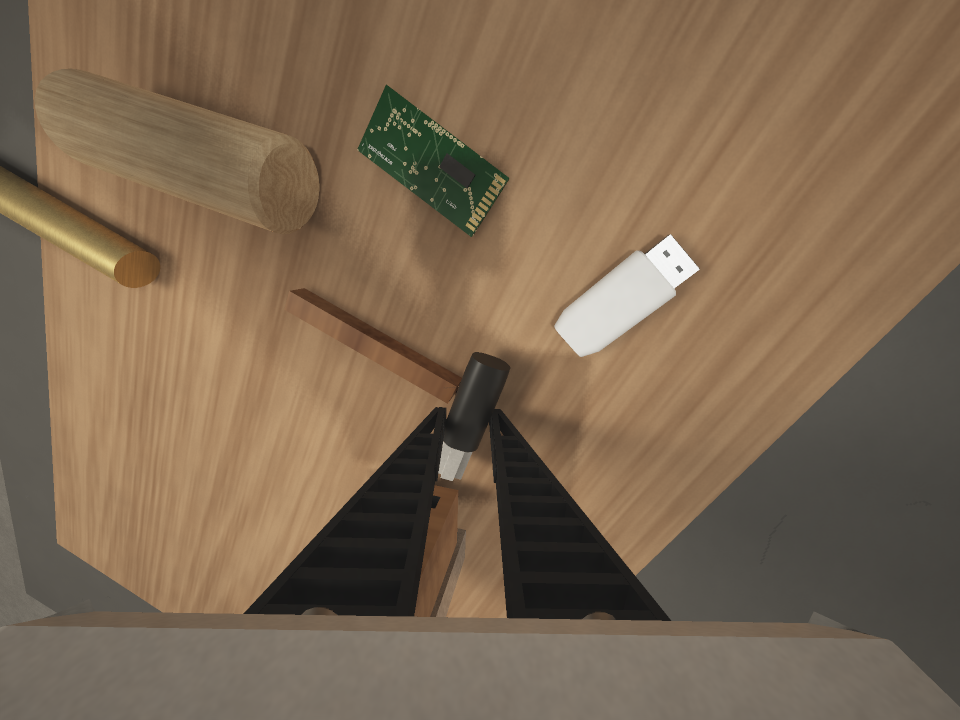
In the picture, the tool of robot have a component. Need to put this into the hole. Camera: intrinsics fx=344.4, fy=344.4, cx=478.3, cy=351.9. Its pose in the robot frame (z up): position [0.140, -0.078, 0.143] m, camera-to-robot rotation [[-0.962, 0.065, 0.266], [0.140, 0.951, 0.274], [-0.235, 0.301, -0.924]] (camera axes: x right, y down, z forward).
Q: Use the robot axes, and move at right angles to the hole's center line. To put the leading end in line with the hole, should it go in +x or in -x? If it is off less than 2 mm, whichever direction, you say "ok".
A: +x

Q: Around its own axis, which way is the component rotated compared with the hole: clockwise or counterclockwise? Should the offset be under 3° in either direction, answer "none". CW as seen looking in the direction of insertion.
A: counterclockwise

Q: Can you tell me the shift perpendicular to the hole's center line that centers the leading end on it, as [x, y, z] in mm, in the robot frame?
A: [8.8, -1.7, 3.1]

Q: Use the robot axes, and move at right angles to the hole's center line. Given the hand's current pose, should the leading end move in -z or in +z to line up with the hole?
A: +z

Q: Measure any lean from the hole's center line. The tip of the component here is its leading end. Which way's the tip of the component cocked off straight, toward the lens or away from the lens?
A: Away

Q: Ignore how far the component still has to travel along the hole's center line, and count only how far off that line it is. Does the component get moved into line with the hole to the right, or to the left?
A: left

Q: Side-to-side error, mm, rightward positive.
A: 9 mm

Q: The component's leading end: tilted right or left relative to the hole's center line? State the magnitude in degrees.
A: left, 17°

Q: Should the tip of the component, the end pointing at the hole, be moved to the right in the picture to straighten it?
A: Yes

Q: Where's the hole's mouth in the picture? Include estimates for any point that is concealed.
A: [424, 499]

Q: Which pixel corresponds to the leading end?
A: [447, 470]

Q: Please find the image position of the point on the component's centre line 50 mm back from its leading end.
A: [490, 363]

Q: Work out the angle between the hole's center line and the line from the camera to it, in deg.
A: 48°

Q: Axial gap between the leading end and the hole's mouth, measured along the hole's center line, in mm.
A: 14 mm

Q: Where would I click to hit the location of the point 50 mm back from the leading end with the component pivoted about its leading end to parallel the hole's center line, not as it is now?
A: [449, 355]

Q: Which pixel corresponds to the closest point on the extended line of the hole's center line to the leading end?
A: [424, 471]

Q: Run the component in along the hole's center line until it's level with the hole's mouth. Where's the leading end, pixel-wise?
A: [447, 499]
